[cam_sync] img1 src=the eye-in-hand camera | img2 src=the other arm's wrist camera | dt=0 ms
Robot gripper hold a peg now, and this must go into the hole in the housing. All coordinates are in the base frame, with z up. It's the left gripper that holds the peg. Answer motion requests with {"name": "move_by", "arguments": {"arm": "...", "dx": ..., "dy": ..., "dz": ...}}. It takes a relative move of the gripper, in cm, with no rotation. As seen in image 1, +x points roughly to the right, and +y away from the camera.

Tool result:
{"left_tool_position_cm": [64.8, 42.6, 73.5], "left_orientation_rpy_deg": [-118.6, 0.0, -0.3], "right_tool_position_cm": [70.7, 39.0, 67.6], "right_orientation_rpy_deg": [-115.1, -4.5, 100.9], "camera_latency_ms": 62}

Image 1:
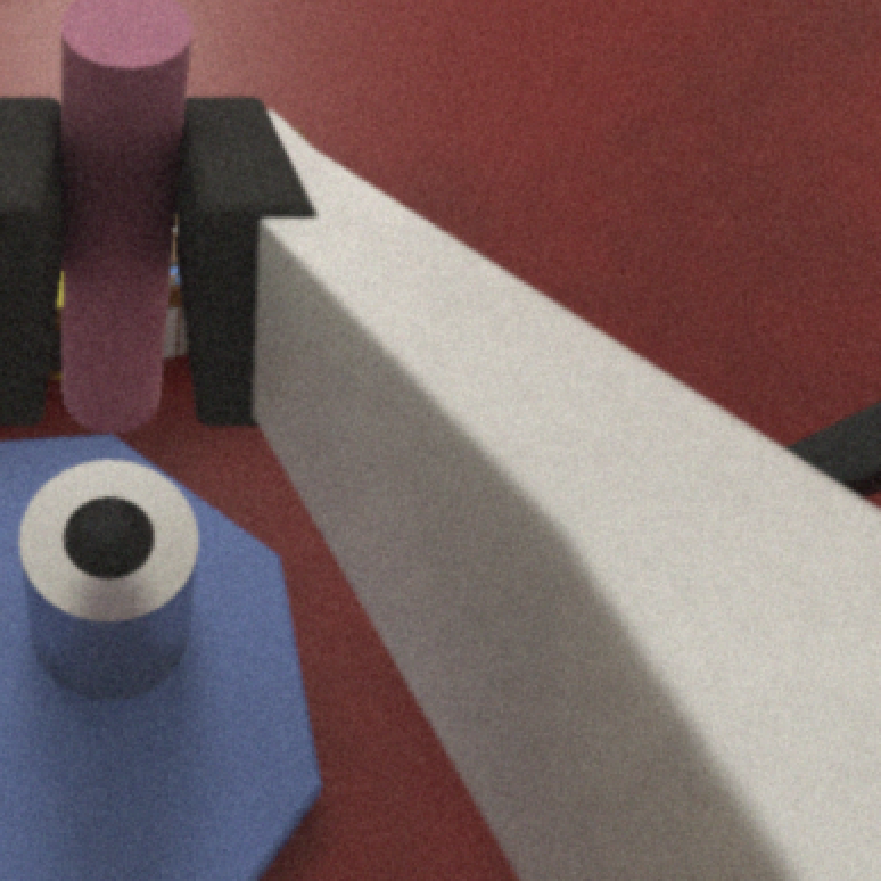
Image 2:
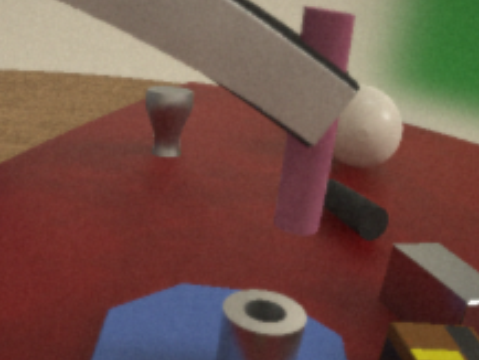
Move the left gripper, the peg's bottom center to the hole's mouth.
{"name": "move_by", "arguments": {"arm": "left", "dx": 0.0, "dy": -0.4, "dz": -2.7}}
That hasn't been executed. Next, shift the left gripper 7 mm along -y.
{"name": "move_by", "arguments": {"arm": "left", "dx": 0.0, "dy": -0.7, "dz": 0.0}}
